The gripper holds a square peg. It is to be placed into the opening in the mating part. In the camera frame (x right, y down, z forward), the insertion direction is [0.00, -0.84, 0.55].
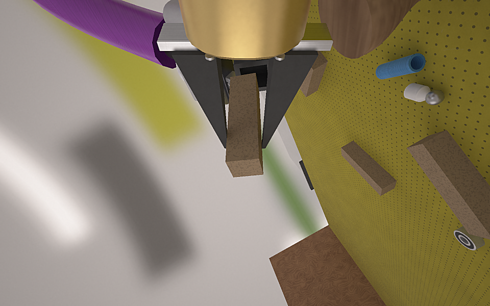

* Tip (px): (245, 85)
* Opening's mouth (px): (254, 77)
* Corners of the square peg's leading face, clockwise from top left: (230, 77), (255, 72), (259, 92), (236, 96)
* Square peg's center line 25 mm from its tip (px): (245, 101)
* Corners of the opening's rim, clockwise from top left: (239, 68), (266, 64), (268, 86), (243, 89)
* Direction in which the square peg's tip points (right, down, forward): [0.00, -0.83, 0.55]
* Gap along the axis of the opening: 21.6 mm
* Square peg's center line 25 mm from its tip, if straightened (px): (245, 101)
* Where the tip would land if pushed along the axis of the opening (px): (245, 72)
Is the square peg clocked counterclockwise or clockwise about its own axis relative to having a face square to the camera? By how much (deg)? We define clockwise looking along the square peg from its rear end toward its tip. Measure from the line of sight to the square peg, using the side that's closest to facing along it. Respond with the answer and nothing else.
11.3 degrees counterclockwise
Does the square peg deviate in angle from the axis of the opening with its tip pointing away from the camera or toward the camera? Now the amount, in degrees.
0.5 degrees away
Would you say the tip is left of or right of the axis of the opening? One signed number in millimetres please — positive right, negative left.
-10.9
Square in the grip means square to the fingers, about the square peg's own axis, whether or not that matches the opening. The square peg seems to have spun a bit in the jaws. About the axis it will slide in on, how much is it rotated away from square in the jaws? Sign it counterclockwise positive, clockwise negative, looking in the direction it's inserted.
11.3°
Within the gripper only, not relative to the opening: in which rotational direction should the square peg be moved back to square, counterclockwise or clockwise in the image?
Clockwise
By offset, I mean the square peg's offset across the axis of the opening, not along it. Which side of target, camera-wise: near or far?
Near.
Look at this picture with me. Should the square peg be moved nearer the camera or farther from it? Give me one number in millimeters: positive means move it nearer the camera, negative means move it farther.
-7.5 mm
